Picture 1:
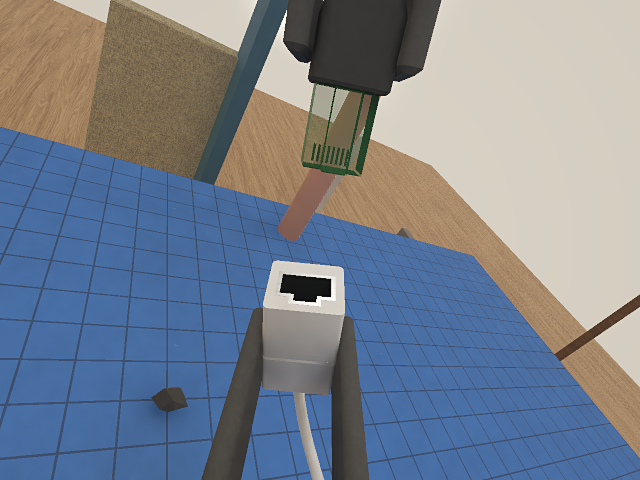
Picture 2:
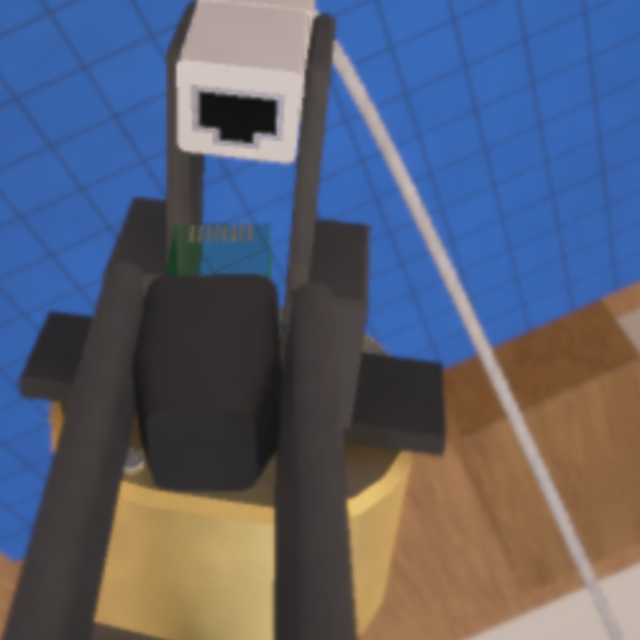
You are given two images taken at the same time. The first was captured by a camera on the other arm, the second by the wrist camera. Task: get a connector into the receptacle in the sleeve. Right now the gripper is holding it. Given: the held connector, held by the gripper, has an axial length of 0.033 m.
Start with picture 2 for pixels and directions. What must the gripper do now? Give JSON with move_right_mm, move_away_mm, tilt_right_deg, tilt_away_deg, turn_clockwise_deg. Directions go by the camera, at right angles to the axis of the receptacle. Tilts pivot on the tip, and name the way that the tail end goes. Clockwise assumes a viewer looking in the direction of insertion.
{"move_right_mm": -2.0, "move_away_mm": 2.8, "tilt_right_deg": -3, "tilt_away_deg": 13, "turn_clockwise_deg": 5}
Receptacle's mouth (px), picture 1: (306, 285)
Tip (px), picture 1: (329, 168)
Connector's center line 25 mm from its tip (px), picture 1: (358, 28)
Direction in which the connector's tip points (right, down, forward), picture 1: [-0.19, 0.92, 0.35]
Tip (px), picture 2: (223, 245)
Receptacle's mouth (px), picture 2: (237, 113)
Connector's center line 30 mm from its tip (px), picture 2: (204, 429)
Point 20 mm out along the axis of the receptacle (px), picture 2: (215, 207)
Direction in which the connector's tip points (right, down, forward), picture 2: [0.04, -0.43, 0.90]
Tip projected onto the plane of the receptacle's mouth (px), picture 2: (253, 102)
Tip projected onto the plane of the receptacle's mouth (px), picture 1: (316, 280)
